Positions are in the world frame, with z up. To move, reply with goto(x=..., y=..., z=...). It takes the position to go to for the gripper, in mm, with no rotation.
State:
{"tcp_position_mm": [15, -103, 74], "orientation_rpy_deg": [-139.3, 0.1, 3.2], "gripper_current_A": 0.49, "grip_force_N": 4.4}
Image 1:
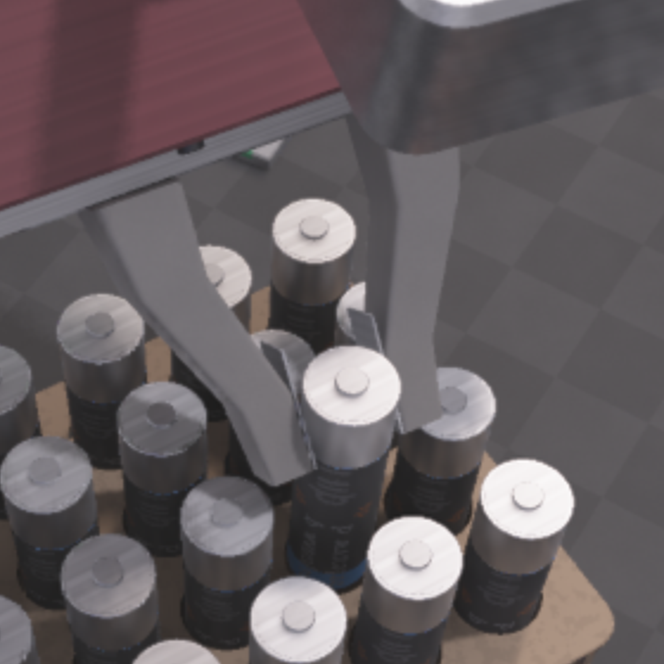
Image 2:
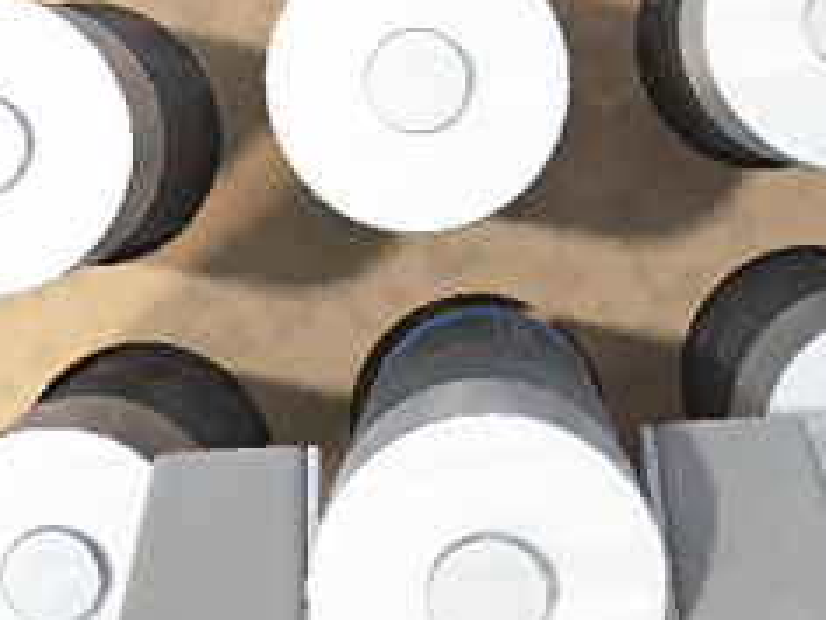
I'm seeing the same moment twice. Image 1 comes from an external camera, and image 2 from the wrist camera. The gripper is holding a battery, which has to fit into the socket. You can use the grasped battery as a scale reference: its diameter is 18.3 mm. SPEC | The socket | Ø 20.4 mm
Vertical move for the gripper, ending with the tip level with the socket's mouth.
goto(x=15, y=-103, z=73)
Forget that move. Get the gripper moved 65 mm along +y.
goto(x=15, y=-38, z=74)
